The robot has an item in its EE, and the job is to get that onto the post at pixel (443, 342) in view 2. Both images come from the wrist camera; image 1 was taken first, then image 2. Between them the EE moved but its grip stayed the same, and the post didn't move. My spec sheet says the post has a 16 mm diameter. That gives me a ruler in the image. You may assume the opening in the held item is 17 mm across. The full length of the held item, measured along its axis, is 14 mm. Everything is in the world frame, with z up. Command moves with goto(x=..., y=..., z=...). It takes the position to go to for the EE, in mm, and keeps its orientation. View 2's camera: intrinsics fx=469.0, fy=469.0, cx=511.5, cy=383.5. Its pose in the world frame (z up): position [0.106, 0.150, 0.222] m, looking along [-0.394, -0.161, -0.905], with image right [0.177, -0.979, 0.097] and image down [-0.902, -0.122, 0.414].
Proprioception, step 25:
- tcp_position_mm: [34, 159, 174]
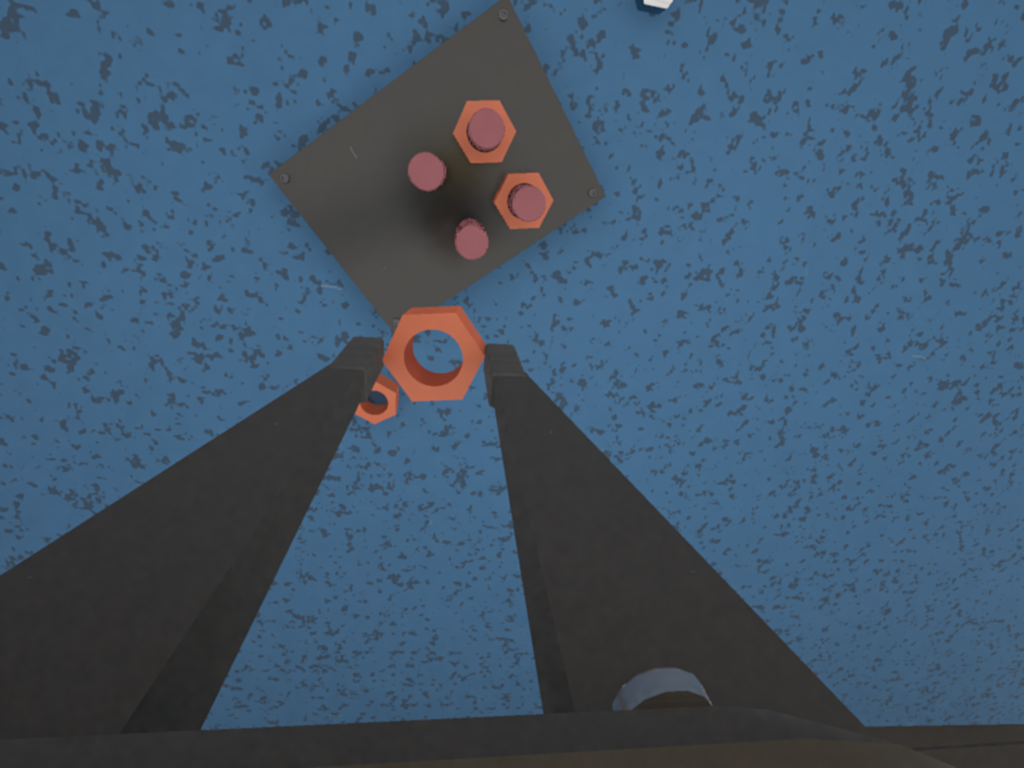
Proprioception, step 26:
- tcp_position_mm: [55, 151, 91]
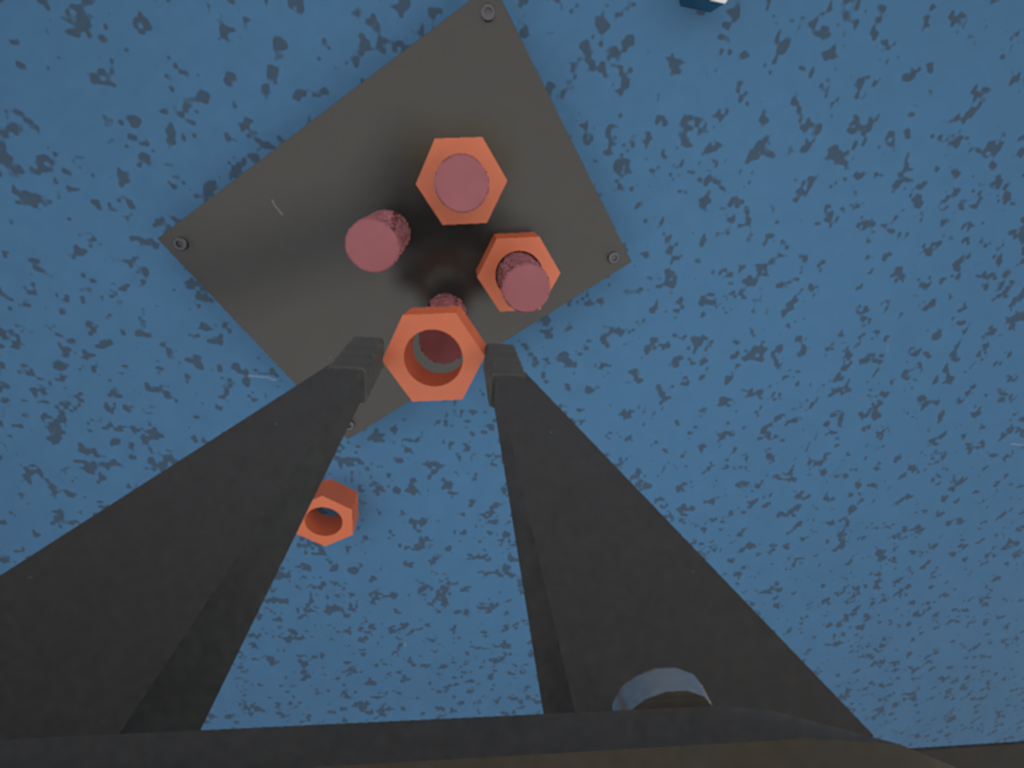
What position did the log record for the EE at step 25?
[34, 159, 174]
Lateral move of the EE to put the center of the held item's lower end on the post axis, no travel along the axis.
goto(x=55, y=150, z=91)
